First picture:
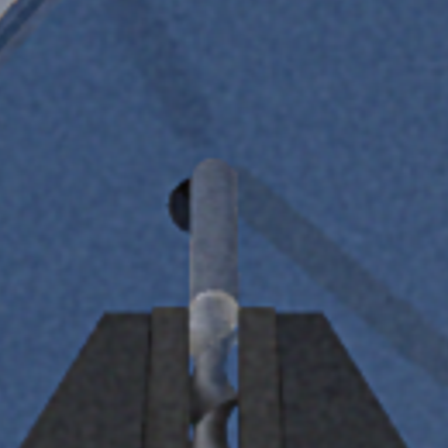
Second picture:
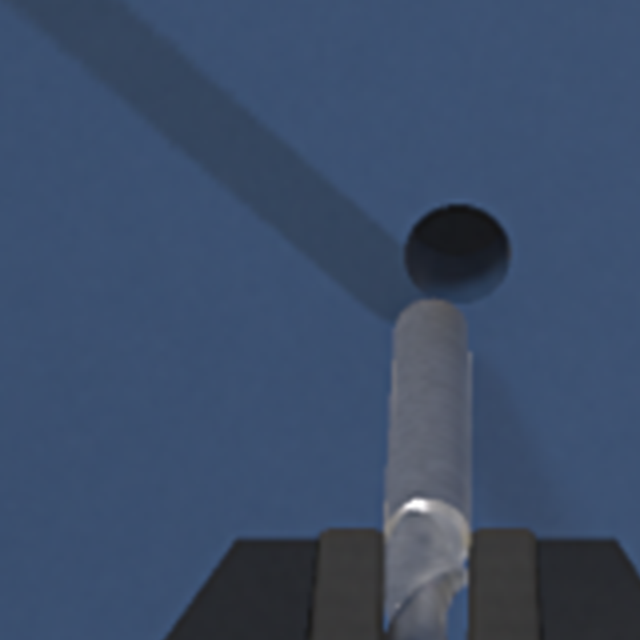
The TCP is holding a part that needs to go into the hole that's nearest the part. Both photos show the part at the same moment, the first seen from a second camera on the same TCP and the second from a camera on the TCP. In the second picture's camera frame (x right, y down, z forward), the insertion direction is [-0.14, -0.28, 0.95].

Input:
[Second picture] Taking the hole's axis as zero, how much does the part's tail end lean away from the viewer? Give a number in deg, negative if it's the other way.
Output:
-1

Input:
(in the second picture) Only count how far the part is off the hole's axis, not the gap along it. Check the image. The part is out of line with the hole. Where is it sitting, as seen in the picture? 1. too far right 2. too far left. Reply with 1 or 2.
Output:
2

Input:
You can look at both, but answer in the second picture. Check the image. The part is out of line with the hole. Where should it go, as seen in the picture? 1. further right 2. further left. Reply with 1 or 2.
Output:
1

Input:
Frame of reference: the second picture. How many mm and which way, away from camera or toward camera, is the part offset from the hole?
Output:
2.9 mm away from the camera.

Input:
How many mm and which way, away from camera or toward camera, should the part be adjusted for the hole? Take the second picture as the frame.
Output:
2.9 mm toward the camera.

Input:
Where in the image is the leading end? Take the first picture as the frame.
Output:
(214, 177)

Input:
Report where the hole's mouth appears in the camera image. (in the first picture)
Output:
(199, 205)

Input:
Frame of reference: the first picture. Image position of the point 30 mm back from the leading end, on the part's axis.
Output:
(214, 371)

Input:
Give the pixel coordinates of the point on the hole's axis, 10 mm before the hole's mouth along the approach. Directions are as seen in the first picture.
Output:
(198, 261)

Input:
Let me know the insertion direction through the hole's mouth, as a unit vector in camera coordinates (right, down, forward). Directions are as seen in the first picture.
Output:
[0.00, -0.35, 0.94]

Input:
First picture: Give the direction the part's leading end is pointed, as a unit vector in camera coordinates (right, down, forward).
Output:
[0.00, -0.36, 0.93]

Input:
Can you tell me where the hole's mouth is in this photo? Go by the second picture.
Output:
(457, 254)

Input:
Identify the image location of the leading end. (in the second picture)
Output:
(431, 331)

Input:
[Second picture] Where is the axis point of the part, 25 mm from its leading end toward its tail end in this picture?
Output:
(426, 570)

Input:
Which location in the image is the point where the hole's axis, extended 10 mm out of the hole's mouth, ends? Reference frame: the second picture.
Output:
(457, 335)

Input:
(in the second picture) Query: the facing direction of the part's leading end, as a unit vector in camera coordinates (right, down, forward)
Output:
[-0.14, -0.27, 0.95]

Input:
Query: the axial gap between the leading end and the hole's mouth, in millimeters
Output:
1.7 mm

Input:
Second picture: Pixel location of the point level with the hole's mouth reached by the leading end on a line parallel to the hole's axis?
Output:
(432, 317)

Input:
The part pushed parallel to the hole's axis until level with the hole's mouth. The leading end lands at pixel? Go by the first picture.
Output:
(214, 168)
